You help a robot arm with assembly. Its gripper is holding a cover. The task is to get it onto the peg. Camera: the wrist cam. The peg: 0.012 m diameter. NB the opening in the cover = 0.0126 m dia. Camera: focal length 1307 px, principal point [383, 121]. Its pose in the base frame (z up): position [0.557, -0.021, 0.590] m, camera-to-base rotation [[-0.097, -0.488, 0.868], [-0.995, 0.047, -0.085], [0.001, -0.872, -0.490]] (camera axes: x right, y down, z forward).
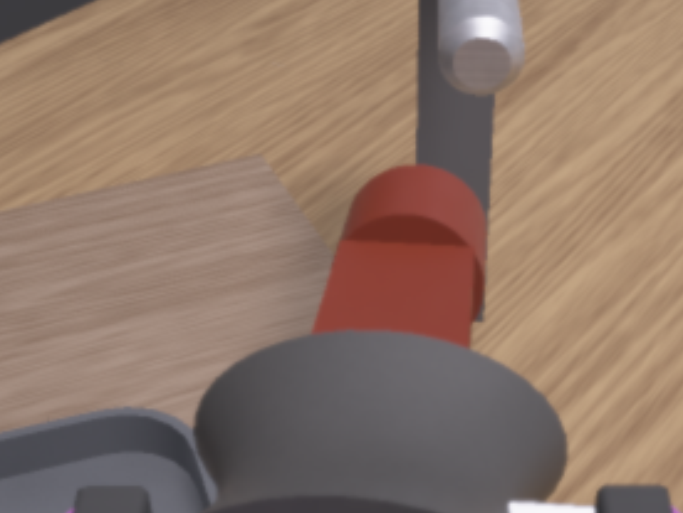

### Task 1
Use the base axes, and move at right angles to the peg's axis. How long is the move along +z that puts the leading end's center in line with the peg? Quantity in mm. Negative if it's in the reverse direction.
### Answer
8.2

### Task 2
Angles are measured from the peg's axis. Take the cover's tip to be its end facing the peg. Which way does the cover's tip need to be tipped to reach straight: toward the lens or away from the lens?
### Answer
Toward the lens, by 11°.

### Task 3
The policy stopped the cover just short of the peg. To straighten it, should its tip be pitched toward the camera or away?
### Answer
Its tip should be pitched toward the camera.

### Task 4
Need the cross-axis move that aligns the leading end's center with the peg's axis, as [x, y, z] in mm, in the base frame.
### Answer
[-1.1, -8.5, 8.2]

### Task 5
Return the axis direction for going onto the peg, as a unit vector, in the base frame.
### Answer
[0.99, -0.13, 0.00]

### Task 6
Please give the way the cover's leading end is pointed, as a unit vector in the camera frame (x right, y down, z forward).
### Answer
[0.09, -0.31, 0.95]

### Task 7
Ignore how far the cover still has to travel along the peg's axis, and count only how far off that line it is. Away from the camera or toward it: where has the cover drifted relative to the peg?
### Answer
Away from it

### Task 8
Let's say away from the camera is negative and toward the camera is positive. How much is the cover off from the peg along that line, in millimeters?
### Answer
-7.8 mm

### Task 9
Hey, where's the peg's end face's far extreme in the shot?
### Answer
[482, 89]

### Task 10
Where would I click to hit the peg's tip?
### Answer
[481, 63]

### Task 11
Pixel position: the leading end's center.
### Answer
[416, 229]

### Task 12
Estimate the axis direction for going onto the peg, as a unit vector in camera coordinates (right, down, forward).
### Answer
[0.03, -0.49, 0.87]

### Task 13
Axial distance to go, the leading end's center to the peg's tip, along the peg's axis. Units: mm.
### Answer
28.4 mm

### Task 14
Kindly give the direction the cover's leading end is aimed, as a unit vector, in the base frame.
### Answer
[0.96, -0.19, -0.19]

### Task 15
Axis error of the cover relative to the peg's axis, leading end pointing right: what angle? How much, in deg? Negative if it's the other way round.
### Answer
3

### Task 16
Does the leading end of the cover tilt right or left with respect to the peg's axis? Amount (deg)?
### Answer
Right, 3°
